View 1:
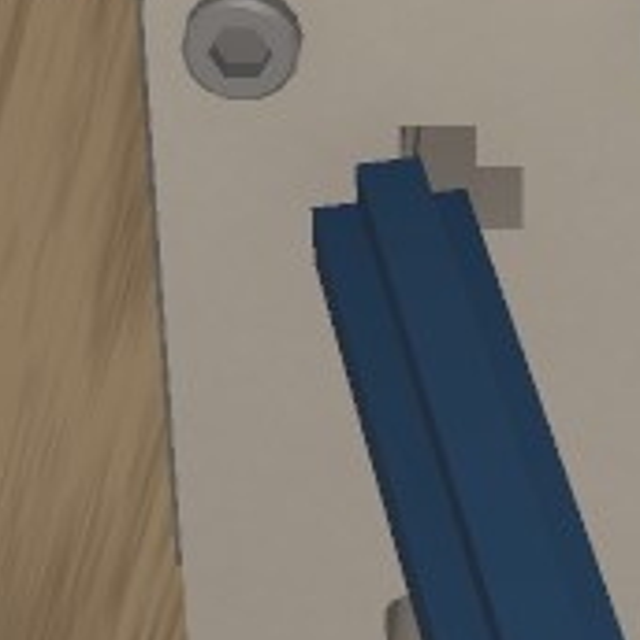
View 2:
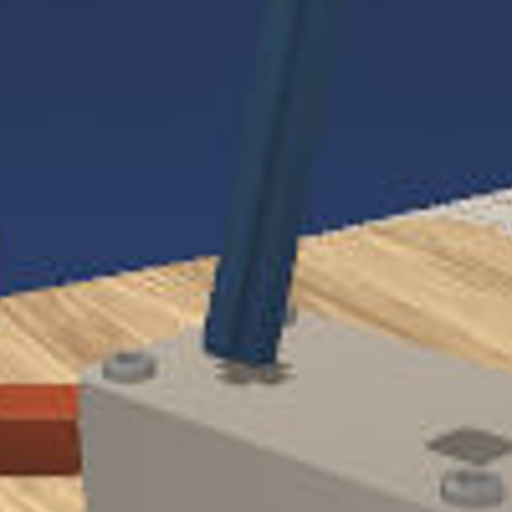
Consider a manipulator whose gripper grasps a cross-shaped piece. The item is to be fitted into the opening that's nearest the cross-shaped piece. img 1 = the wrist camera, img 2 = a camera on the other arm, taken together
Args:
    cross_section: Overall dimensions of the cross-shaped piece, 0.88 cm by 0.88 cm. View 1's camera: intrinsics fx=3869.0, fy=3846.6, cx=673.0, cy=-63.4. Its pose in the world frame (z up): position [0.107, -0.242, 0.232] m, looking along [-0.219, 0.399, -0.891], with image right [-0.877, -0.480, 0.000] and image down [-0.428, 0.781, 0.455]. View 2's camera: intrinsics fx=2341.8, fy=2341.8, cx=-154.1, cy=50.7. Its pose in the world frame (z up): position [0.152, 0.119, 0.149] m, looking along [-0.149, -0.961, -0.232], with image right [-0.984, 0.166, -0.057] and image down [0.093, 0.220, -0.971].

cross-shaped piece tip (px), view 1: [388, 220]
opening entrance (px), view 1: [439, 198]
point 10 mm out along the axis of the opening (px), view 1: [430, 291]
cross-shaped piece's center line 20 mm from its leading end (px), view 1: [456, 434]
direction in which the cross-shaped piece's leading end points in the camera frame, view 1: [-0.24, -0.50, 0.84]
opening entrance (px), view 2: [254, 372]
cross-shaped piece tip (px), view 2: [237, 356]
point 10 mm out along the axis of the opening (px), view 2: [252, 293]
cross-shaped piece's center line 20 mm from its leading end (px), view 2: [269, 195]
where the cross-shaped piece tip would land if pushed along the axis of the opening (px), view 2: [237, 377]
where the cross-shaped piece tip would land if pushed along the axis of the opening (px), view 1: [392, 196]

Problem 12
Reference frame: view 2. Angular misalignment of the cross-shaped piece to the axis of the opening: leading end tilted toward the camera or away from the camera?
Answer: toward

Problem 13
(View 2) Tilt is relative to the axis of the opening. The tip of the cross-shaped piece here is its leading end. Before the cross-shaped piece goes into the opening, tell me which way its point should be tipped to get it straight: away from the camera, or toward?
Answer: Away

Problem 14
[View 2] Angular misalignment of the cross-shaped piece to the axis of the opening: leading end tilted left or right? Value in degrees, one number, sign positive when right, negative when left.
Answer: -12

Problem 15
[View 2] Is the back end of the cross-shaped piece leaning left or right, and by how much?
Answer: Right, 12°

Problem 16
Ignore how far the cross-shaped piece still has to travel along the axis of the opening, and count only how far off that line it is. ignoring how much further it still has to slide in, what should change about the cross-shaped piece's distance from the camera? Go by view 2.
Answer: make it farther

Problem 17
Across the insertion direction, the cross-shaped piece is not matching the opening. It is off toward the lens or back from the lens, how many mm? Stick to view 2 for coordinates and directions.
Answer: Toward the lens, 1.9 mm.

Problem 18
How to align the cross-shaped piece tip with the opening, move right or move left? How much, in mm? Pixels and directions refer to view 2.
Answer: 1.9 mm right

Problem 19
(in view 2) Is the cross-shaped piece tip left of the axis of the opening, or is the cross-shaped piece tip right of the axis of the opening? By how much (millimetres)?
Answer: 1.9 mm left
